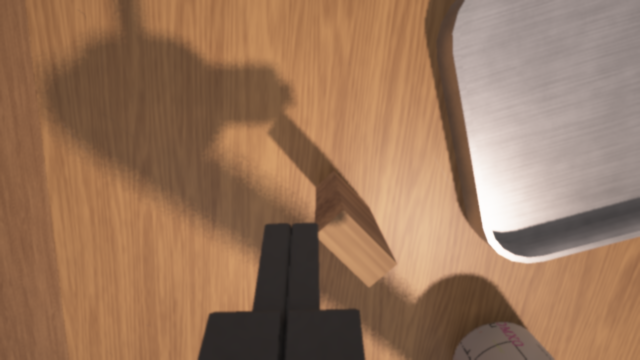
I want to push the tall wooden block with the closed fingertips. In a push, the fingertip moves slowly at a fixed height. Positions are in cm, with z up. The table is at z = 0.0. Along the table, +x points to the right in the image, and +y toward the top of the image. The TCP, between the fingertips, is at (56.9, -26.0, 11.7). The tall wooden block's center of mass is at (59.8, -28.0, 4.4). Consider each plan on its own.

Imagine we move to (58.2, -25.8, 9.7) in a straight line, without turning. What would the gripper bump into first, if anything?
Nothing

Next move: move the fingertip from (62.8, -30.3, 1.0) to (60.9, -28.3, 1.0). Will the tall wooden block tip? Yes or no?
No

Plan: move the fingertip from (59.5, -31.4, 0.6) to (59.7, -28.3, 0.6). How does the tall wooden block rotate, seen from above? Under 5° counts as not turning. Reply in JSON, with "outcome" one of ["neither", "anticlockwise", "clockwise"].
{"outcome": "anticlockwise"}

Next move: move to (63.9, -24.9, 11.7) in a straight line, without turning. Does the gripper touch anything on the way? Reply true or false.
false

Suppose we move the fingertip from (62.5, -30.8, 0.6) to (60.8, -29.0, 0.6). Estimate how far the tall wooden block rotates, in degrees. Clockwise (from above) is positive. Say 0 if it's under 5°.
0
